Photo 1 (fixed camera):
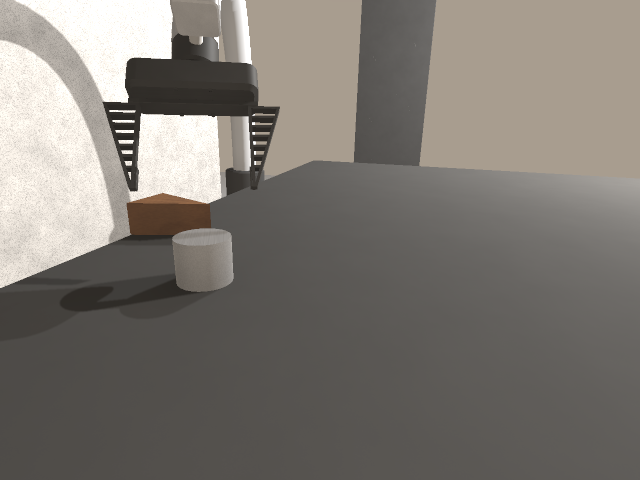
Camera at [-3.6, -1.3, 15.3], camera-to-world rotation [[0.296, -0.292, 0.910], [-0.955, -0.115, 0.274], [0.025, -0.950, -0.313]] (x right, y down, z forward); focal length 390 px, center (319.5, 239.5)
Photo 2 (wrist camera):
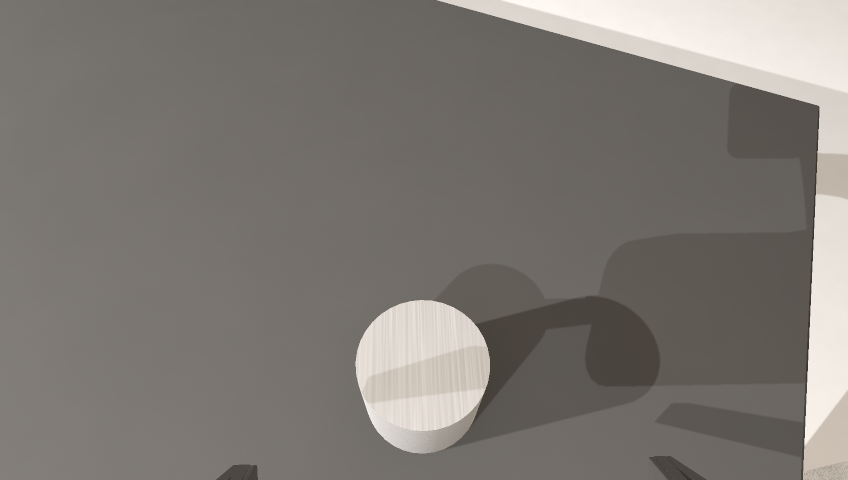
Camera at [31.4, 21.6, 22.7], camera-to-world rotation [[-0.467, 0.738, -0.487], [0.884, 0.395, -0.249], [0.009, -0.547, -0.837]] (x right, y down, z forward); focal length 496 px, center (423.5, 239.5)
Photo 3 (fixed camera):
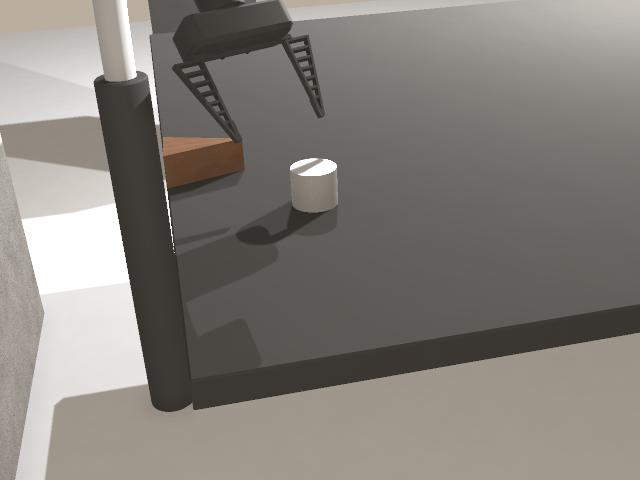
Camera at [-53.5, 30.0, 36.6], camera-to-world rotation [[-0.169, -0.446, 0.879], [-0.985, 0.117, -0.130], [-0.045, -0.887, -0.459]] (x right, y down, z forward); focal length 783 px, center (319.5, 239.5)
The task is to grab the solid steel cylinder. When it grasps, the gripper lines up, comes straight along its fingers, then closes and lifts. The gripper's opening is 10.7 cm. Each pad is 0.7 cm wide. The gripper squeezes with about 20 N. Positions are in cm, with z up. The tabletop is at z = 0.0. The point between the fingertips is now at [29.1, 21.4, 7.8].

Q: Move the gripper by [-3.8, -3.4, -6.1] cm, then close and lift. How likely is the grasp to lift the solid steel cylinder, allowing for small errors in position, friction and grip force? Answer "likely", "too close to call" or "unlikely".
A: likely

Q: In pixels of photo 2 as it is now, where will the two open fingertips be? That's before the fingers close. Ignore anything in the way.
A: [288, 371] and [535, 367]

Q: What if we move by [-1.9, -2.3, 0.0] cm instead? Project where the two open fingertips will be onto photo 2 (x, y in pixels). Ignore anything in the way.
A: [236, 376] and [587, 370]
